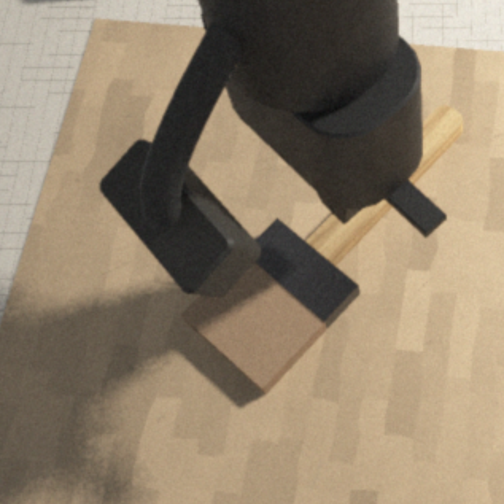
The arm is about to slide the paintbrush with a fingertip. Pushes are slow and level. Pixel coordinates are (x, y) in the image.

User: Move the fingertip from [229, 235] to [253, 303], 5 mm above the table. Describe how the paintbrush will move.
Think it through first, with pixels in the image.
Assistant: In the image, it goes mostly down.
The center of mass is at [316, 258].
The push's line passes left of the center of mass.
Pushing down, left of the center of mass, turns it counterclockwise.
Answer: It slides, and turns counterclockwise by about 20° (seen from above).
